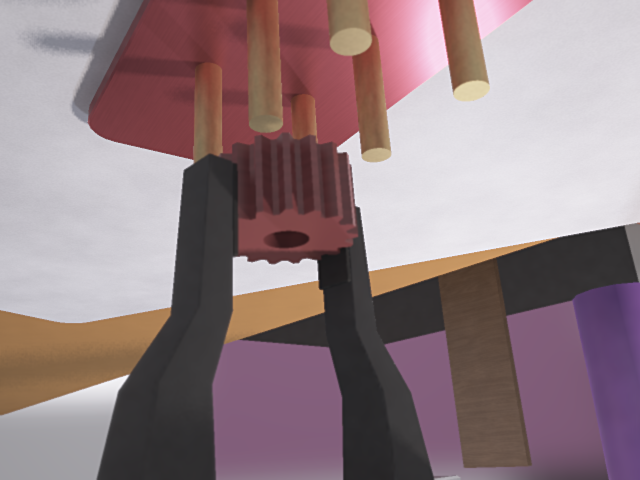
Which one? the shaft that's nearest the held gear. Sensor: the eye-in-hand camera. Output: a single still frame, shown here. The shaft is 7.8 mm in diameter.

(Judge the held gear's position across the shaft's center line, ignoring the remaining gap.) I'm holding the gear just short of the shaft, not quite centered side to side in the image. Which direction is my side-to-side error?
Rightward.
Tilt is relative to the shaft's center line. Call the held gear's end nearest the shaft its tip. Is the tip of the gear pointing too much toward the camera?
No
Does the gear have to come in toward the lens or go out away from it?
out
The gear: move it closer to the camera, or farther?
Farther
